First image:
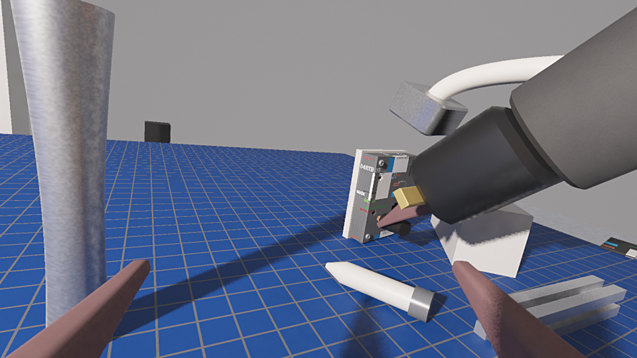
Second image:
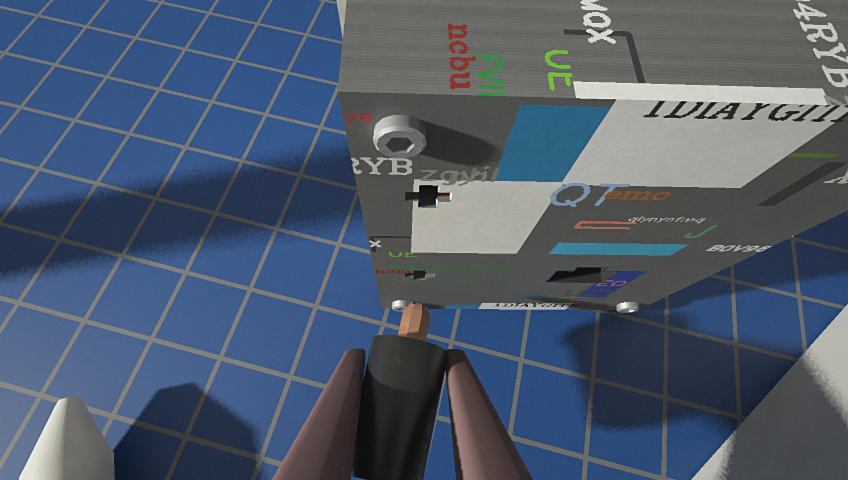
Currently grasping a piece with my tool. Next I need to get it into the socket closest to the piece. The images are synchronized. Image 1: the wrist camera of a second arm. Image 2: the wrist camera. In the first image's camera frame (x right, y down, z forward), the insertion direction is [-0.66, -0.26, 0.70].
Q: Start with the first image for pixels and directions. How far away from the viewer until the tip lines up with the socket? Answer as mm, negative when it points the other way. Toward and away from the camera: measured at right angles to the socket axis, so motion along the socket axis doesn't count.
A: -1.0

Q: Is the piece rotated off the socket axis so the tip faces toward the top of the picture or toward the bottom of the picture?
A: Down

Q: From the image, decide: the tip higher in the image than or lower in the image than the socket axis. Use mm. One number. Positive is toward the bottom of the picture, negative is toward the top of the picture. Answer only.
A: 3.0

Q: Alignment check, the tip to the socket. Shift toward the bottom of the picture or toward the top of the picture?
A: Up

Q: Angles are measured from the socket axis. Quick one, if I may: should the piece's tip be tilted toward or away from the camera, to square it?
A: Toward

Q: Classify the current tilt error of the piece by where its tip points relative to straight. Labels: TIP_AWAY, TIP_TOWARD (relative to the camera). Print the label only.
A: TIP_AWAY
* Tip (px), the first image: (378, 218)
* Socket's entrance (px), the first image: (374, 212)
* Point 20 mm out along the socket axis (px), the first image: (392, 220)
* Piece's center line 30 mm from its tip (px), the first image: (403, 228)
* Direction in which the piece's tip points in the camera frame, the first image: [-0.52, -0.15, 0.84]
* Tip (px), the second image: (418, 306)
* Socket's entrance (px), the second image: (419, 275)
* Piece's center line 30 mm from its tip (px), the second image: (383, 473)
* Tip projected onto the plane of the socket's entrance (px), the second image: (418, 280)
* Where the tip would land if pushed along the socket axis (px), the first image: (373, 216)

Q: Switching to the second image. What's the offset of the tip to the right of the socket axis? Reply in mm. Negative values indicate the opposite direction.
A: -0.3
